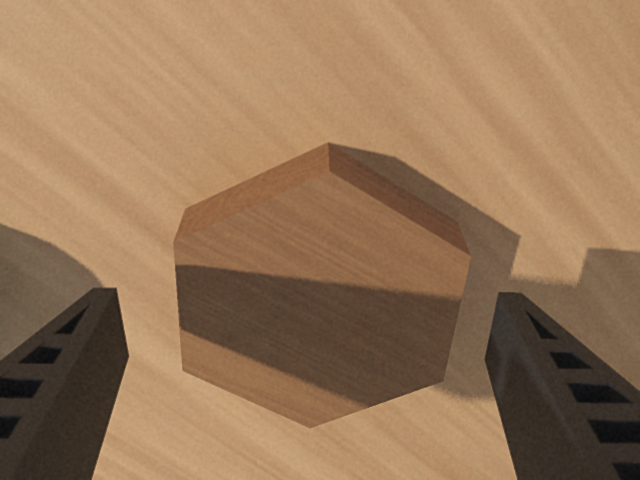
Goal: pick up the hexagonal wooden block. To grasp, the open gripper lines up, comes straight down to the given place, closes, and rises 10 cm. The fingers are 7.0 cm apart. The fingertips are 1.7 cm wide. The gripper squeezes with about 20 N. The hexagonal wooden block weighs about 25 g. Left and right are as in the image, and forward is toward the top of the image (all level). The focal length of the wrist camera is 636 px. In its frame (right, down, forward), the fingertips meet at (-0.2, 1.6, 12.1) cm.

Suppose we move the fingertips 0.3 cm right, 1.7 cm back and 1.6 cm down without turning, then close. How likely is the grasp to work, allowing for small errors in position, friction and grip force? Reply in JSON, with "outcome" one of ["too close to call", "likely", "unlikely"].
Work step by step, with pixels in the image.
Open fingertips: (165, 334) and (474, 338)
Their height above the table: 0.9 cm
Way in: clear.
The fingers overlap it by 0.4 cm from their tips.
Width at the pads: 5.9 cm
Once gripped, the pads press on it head-on.
Weight: about 25 g
Center of mass: (318, 297), 0.9 cm horizontally from the middle of where it's gripped
The pads can hold that.
Answer: {"outcome": "likely"}
